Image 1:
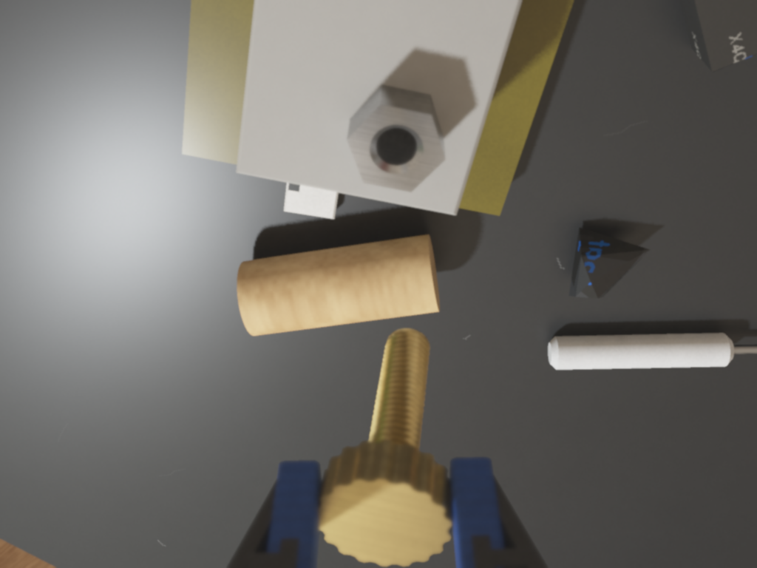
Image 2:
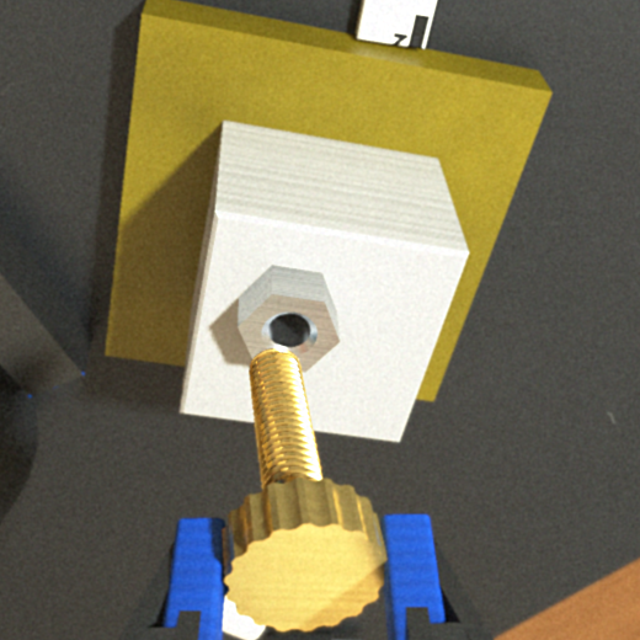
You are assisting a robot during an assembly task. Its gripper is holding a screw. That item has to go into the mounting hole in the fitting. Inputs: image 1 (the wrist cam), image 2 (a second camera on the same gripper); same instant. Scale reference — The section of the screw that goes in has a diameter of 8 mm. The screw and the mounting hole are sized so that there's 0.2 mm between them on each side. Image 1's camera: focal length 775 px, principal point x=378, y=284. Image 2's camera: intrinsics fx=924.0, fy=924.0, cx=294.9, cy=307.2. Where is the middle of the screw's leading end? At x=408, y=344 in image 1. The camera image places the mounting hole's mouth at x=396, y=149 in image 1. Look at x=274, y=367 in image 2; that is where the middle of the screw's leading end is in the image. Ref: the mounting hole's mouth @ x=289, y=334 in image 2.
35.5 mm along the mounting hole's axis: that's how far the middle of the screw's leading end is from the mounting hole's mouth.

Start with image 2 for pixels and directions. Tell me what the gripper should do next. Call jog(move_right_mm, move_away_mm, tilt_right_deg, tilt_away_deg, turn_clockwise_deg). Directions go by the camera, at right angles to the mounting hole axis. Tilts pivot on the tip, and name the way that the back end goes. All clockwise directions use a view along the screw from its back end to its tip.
jog(2.6, 21.0, -5, 0, 0)
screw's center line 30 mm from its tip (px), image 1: x=389, y=474
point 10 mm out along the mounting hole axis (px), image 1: x=395, y=173
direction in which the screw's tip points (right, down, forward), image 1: [0.12, -0.58, 0.80]
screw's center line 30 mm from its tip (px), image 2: x=298, y=520
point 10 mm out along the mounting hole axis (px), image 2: x=290, y=367
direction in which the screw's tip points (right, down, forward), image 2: [-0.12, -0.58, 0.81]
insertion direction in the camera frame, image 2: [-0.02, -0.58, 0.81]
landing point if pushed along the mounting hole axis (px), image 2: x=273, y=242
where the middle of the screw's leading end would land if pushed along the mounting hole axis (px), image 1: x=408, y=238
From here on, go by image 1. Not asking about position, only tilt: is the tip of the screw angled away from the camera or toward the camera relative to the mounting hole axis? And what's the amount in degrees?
0°
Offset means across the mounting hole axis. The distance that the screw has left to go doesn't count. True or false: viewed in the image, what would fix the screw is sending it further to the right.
False
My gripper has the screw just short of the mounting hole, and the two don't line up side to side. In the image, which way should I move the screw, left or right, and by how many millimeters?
Left, 3 mm
